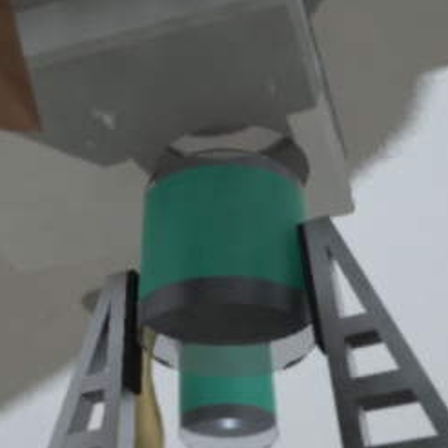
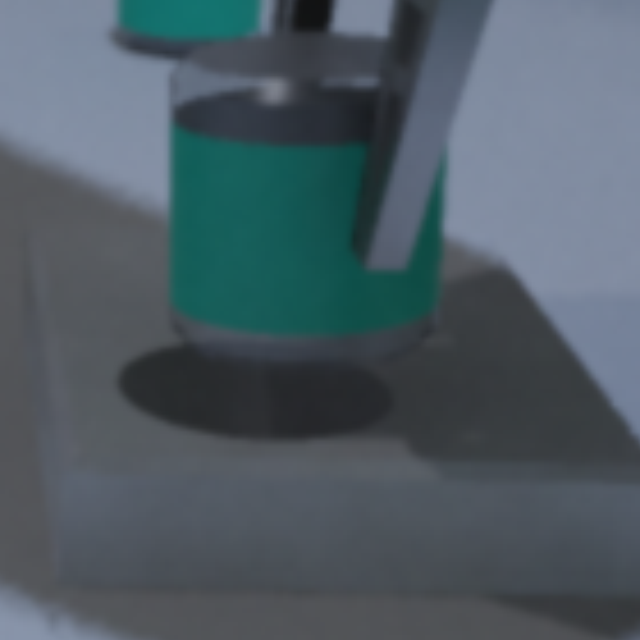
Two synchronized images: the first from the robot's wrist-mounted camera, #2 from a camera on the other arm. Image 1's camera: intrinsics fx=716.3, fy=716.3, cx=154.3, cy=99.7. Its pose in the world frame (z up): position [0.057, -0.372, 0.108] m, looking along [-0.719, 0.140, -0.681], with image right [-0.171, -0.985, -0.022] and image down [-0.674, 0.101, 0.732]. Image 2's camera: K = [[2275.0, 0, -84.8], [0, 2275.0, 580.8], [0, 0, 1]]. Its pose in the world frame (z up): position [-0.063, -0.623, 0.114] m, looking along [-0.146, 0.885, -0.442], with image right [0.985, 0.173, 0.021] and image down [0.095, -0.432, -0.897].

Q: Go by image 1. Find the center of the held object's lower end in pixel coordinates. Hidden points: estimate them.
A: (222, 187)
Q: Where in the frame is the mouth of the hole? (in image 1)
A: (231, 175)
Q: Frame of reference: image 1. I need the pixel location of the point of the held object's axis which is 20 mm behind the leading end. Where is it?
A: (225, 281)
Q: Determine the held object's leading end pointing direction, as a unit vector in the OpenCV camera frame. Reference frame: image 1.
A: [0.04, -0.78, 0.63]
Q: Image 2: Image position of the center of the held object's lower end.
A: (301, 335)
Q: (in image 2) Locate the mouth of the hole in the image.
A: (254, 388)
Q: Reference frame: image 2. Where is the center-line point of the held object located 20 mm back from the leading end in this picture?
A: (306, 168)
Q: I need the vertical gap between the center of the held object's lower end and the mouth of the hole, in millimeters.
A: 7
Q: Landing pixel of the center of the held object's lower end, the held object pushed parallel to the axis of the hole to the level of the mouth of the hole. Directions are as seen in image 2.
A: (296, 387)
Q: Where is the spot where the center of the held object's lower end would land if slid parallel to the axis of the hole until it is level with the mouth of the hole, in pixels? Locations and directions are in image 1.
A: (221, 161)
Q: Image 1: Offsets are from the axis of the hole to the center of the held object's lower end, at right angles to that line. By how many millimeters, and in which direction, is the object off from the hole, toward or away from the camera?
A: 5 mm toward the camera
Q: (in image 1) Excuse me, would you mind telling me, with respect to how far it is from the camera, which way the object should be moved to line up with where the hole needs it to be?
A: Farther from the camera
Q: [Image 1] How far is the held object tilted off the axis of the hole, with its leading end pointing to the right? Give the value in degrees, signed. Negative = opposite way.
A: +1
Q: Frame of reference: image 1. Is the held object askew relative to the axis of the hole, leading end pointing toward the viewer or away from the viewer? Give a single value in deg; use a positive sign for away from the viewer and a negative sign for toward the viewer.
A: -4
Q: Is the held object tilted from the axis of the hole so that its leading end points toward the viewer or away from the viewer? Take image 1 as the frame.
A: toward
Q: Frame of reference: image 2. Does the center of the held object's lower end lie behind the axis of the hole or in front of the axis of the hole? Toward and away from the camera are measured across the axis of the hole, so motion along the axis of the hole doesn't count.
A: behind
